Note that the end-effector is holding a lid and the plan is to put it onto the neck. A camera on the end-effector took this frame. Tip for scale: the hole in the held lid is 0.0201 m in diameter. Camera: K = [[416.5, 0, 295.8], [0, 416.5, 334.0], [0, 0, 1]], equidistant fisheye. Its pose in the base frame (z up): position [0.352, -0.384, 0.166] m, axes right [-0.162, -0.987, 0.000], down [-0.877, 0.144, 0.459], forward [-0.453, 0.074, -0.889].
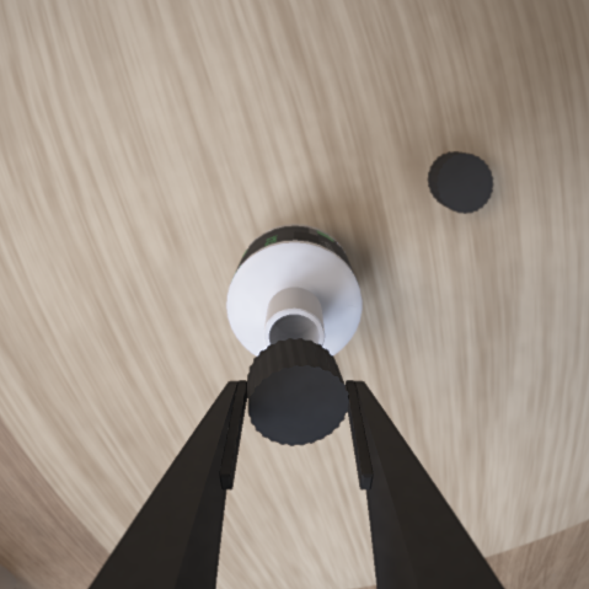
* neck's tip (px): [294, 337]
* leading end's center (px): [293, 378]
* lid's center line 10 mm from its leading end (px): [297, 401]
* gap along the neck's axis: 23.2 mm
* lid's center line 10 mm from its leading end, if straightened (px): [293, 401]
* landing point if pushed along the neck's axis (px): [293, 337]
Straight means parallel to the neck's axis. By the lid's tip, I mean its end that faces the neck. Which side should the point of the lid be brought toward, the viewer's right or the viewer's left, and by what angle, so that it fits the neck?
The viewer's right, 7°
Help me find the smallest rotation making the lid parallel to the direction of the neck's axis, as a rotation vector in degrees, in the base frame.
[-6, 2, 0]
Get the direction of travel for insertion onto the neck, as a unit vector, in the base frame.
[0.00, 0.00, -1.00]
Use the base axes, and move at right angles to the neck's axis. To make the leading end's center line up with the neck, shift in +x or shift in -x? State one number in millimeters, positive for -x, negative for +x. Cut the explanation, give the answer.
0.0
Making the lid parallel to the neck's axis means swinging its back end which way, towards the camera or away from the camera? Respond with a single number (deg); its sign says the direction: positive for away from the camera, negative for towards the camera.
0
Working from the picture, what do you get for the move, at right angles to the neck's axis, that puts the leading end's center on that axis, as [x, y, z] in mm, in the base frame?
[0.0, -0.1, 0.0]
